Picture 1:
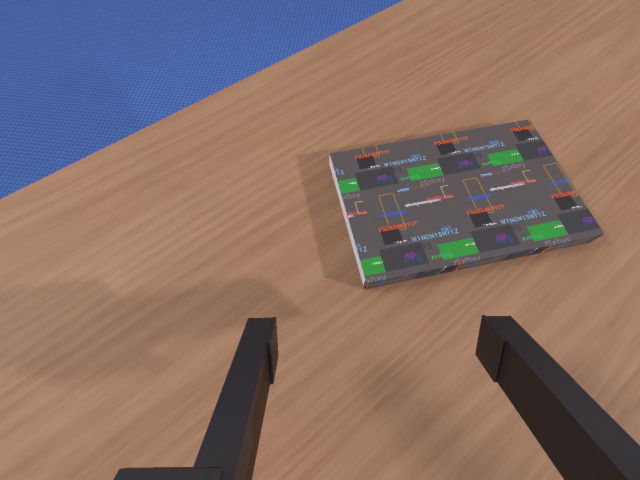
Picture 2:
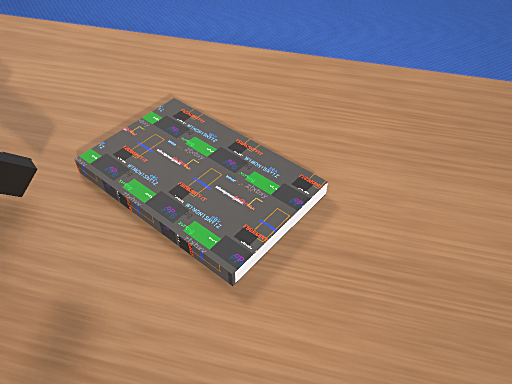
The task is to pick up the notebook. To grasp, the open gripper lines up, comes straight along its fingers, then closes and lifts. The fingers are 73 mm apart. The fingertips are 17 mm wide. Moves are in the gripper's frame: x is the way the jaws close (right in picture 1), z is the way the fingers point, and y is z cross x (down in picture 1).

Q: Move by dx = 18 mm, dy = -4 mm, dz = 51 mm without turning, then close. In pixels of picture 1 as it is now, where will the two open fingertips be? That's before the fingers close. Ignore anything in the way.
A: (325, 268) and (470, 267)

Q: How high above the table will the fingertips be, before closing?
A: 12 mm

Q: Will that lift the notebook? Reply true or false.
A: false

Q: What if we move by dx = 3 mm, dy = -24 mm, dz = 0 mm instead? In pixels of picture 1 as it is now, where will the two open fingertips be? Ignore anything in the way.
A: (282, 277) and (497, 276)
